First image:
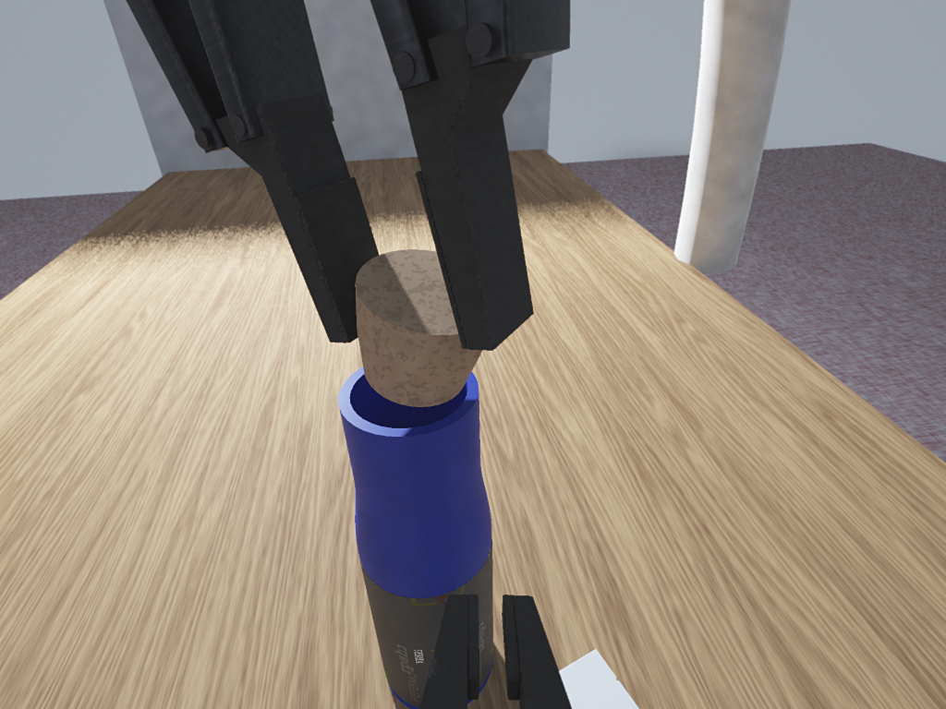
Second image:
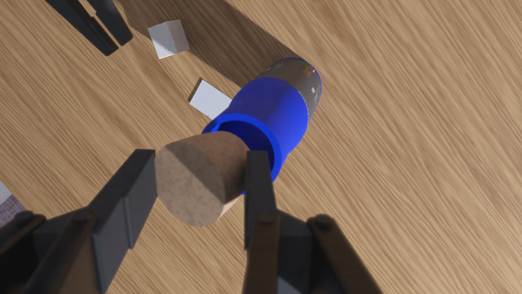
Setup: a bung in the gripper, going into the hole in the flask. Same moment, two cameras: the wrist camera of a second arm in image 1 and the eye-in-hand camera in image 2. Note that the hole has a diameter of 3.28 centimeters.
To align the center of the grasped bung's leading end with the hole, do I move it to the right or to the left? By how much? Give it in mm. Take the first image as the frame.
2.4 mm left

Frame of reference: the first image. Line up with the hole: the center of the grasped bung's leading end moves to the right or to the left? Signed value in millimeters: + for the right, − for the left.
-2.4

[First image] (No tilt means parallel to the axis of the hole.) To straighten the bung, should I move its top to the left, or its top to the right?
Top to the left

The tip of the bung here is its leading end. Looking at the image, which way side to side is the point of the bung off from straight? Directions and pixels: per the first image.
Left

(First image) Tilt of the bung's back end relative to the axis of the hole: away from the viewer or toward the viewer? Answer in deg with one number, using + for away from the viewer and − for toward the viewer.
-11

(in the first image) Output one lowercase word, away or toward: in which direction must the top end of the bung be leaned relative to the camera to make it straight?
away

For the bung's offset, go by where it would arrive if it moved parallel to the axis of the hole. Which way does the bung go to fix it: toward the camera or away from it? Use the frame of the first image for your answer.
Away from the camera, 1.8 mm.
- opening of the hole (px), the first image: (409, 389)
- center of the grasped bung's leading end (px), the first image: (415, 368)
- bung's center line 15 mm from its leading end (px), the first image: (422, 325)
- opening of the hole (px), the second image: (238, 155)
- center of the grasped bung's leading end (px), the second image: (226, 162)
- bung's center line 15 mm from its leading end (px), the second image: (205, 174)
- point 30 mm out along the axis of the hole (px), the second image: (215, 184)
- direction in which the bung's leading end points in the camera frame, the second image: [0.49, -0.29, 0.82]
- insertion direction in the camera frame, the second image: [0.24, -0.34, 0.91]
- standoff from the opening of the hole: 8.1 mm
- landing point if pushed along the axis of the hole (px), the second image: (232, 155)
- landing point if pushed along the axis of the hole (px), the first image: (418, 392)

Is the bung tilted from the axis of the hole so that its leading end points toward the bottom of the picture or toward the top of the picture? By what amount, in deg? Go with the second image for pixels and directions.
1° down
